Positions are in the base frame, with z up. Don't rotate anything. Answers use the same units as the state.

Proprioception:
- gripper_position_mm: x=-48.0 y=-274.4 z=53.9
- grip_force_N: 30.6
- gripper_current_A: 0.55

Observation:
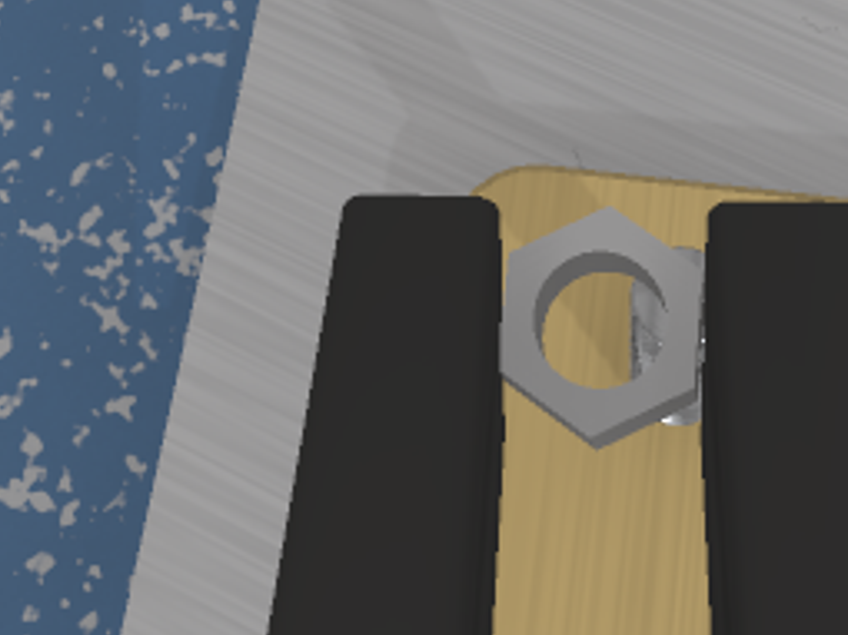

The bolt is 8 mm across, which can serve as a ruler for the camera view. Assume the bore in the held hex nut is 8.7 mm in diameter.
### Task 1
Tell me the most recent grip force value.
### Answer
30.6 N

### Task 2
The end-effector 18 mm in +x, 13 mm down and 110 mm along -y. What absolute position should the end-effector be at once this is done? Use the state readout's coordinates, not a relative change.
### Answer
x=-30.0 y=-384.4 z=40.9
